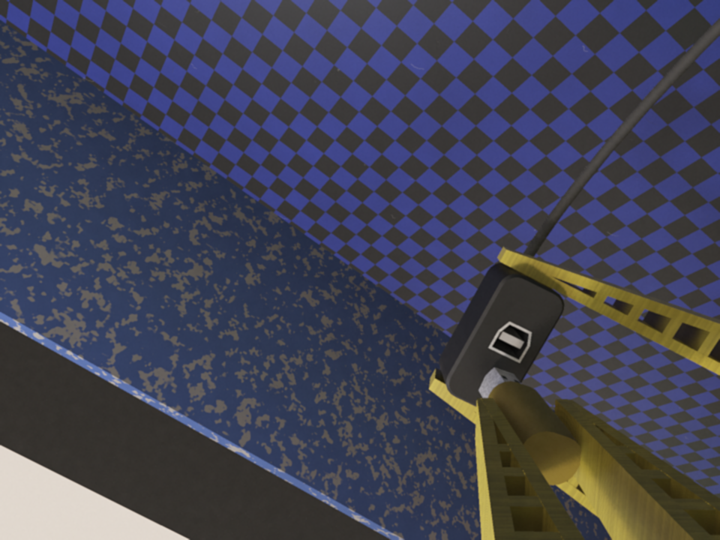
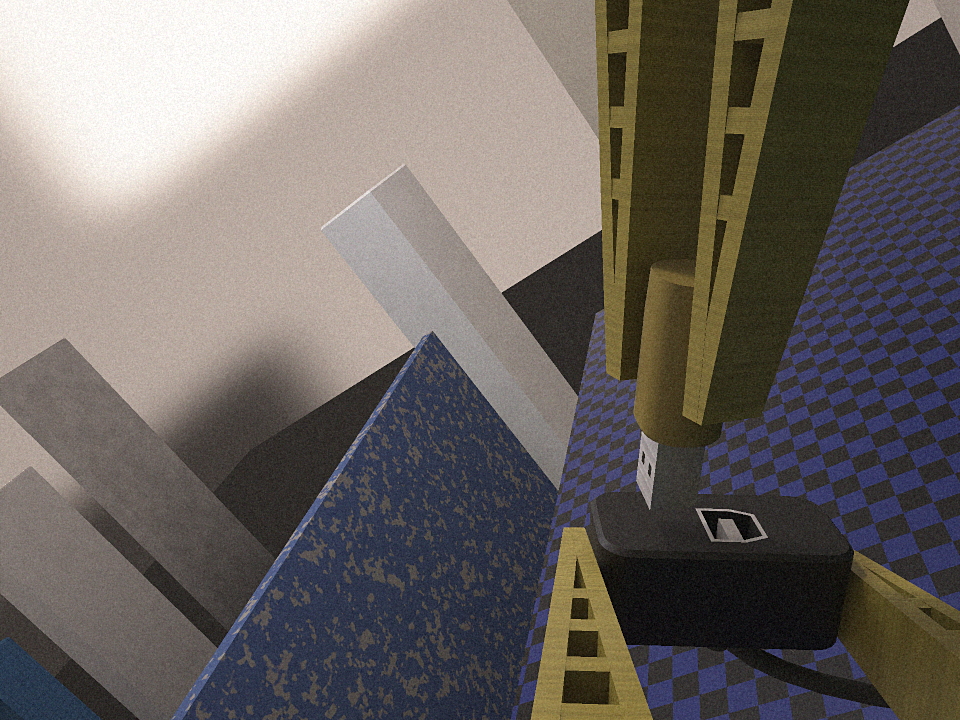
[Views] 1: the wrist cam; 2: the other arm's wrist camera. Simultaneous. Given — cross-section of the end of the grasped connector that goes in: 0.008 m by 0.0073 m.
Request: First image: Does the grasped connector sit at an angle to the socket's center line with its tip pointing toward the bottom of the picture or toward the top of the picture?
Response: Up
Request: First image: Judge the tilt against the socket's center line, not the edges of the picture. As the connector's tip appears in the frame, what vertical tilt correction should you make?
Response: Tip tilted down
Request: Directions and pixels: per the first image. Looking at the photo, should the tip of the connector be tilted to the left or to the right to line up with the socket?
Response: To the right.
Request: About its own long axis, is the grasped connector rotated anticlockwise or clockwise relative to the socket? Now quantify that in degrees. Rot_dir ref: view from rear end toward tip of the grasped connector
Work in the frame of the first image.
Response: Anticlockwise, 5 degrees
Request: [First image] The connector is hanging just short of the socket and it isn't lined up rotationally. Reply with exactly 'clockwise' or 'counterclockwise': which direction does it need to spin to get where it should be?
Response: clockwise
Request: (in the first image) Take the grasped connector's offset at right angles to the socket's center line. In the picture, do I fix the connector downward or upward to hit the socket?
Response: Fix it upward in the picture.
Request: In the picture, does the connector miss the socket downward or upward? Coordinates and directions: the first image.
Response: It misses downward in the picture.
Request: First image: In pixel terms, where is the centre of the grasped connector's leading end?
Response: (497, 382)
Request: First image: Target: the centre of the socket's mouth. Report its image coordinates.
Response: (512, 341)
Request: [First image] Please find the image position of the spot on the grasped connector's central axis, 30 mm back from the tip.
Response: (540, 445)
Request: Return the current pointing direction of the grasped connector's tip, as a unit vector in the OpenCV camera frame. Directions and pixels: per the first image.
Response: [-0.06, -0.24, 0.97]
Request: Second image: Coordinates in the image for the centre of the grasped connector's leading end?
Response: (666, 495)
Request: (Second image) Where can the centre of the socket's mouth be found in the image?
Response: (731, 525)
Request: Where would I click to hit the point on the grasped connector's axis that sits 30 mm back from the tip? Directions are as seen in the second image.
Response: (691, 308)
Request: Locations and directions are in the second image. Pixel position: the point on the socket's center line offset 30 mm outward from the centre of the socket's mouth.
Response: (758, 338)
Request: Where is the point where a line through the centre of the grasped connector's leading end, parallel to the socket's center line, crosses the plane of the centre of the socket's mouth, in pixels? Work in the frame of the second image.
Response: (663, 524)
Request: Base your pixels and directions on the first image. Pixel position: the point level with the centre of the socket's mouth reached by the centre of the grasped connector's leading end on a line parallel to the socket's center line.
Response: (493, 375)
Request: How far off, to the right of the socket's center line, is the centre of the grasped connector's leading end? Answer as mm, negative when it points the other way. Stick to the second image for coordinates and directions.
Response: -10
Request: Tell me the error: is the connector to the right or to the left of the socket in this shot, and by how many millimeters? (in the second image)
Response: To the left, 10 millimeters
